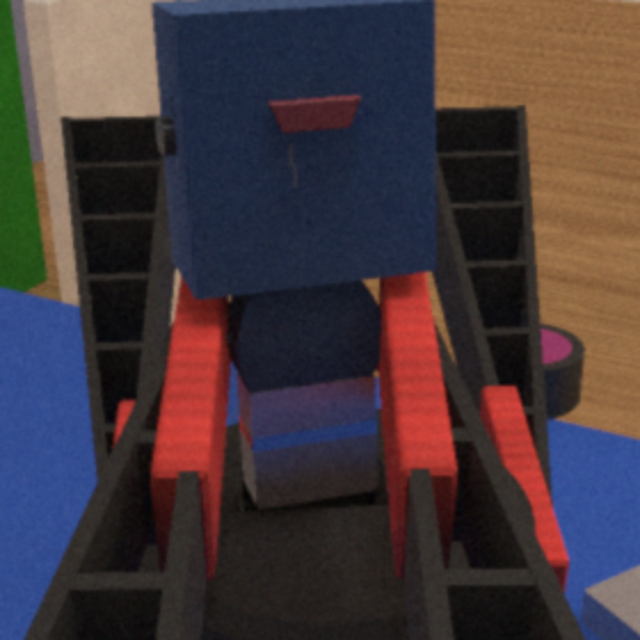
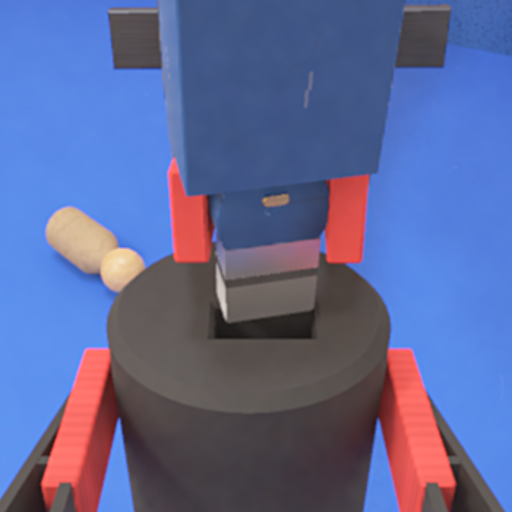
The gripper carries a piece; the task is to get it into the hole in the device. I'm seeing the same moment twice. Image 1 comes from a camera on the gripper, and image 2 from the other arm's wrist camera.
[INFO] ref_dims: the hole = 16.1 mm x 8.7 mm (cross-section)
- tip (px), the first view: [310, 487]
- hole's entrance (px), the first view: [309, 482]
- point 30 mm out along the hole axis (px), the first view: [304, 247]
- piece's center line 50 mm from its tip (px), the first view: [291, 42]
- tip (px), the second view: [264, 303]
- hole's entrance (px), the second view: [264, 319]
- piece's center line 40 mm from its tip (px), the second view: [274, 55]
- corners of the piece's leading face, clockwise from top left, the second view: [219, 295], [300, 284], [310, 310], [227, 322]
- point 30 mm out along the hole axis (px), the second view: [268, 135]
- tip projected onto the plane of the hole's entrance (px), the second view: [264, 309]
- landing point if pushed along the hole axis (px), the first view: [310, 496]
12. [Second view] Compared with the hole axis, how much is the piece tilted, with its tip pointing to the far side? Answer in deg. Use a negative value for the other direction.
7.2
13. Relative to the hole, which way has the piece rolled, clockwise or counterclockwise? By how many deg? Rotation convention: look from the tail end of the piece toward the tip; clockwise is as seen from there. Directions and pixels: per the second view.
counterclockwise, 13.1°
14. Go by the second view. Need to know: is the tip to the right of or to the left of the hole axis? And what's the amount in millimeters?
0 mm
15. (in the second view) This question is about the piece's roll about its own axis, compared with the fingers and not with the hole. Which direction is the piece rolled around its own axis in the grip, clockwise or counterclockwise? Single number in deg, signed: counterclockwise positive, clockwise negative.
15.2
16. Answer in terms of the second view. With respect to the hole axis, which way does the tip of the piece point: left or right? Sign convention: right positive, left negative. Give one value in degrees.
-0.9
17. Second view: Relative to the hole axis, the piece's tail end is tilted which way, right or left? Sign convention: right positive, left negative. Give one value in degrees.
0.9
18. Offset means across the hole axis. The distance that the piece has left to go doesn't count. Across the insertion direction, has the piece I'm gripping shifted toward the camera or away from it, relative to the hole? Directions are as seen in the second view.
It has shifted away from the camera.
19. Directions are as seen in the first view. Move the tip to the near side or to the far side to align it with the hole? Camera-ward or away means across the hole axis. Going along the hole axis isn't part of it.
far side
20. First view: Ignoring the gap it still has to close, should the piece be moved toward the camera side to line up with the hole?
No
